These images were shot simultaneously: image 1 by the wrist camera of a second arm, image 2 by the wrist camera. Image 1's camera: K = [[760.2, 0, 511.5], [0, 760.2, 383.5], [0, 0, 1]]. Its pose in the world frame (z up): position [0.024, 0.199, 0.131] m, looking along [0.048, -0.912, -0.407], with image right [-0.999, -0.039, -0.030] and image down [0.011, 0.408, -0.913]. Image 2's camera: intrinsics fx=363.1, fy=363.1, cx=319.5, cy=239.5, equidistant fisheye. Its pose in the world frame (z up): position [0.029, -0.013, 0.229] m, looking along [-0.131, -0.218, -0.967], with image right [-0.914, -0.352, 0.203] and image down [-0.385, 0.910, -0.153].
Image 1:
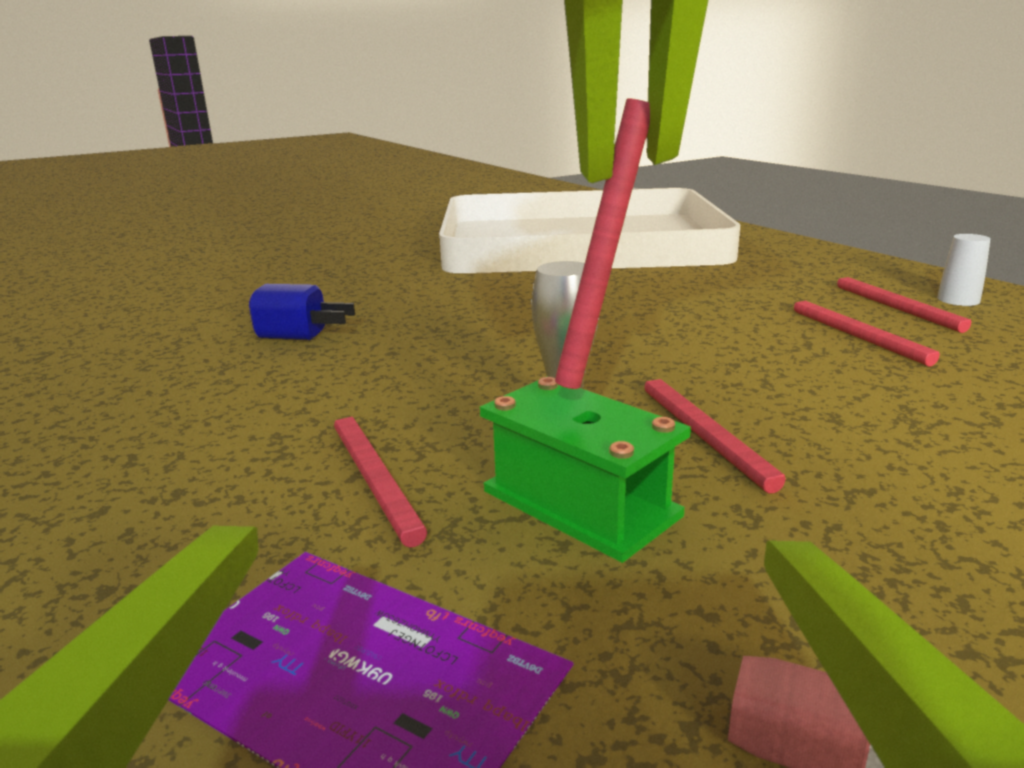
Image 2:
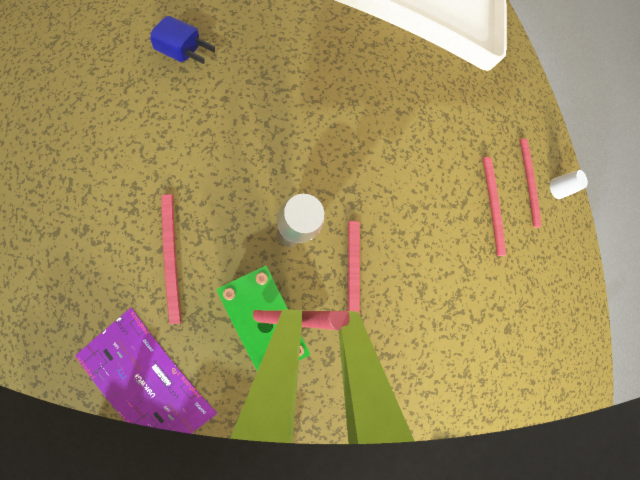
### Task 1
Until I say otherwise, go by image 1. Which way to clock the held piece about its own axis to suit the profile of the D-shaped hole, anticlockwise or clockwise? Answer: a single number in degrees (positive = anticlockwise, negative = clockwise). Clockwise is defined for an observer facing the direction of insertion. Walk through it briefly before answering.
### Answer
Across its tip, its midline runs from [555, 383] to [579, 386]
Matched to the D-shaped hole, that would run from [559, 385] to [575, 383]
So it's rolled about 28° clockwise
=> 28
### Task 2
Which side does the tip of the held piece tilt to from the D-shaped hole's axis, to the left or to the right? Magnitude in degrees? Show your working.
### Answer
Tip at [567, 384]
50 mm back along its center line: [610, 216]
If it were straight, that would be at [567, 214]
The difference has a component of 44.0 px to the right
At about 3.68 px/mm, that's 44.0 / 3.68 = 12.0 mm
Its tail end leans asin(12.0 / 50) = 14° that way, so its tip points to the left
=> 14 degrees left
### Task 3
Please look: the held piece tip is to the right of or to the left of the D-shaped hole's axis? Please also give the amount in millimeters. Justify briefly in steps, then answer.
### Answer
Tip at [567, 384], D-shaped hole at [586, 417]
Gap along the axis ≈ 8.6 mm
Pushed straight in, it lands at [567, 410]
Its miss has a component of 18.8 px to the left
Scale that way ≈ 3.37 px/mm
Offset = 18.8 / 3.37 = 5.6 mm
=> 5.6 mm left
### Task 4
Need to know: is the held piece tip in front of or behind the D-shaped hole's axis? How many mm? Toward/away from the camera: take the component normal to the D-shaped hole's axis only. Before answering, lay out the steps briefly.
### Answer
Tip at [567, 384], D-shaped hole at [586, 417]
Gap along the axis ≈ 8.6 mm
Pushed straight in, it lands at [567, 410]
Its miss has a component of 6.5 px away from the viewer
Scale that way ≈ 1.49 px/mm
Offset = 6.5 / 1.49 = 4.4 mm
=> 4.4 mm behind
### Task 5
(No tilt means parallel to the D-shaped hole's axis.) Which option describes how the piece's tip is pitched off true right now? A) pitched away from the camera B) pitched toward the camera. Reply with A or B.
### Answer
B
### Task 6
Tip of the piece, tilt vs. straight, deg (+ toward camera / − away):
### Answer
8°
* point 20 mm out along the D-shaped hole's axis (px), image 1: [586, 354]
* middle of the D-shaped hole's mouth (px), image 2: [265, 325]
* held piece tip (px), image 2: [259, 314]
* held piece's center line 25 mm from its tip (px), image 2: [276, 315]
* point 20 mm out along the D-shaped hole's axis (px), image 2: [267, 328]
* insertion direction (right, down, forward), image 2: [-0.20, 0.15, 0.97]
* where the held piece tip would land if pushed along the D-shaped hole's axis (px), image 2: [259, 313]
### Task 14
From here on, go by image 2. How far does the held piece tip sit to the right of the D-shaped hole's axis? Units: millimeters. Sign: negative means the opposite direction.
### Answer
-3.4
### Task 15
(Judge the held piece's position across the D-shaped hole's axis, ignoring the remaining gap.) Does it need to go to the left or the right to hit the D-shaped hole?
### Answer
right
